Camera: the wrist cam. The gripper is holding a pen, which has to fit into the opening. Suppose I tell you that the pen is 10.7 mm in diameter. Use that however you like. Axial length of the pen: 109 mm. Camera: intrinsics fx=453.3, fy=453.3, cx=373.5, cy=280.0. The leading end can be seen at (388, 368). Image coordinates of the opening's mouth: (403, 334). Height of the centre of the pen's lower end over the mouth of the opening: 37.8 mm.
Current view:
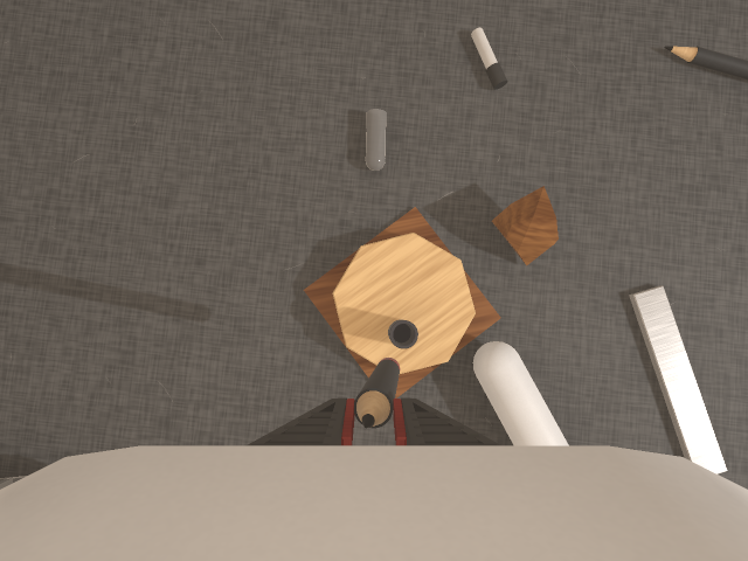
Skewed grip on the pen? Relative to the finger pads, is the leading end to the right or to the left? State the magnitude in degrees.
5° right
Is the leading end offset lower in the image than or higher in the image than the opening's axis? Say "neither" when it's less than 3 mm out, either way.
Lower
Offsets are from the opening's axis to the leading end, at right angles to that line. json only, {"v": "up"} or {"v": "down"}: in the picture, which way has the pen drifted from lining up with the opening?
{"v": "down"}
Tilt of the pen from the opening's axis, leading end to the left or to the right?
Right
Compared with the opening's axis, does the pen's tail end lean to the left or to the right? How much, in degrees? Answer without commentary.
5° left
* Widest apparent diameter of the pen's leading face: 19 px
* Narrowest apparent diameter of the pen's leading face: 18 px
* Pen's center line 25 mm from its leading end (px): (385, 375)
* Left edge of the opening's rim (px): (393, 334)
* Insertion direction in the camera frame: [0.00, 0.08, 1.00]
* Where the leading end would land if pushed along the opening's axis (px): (386, 360)
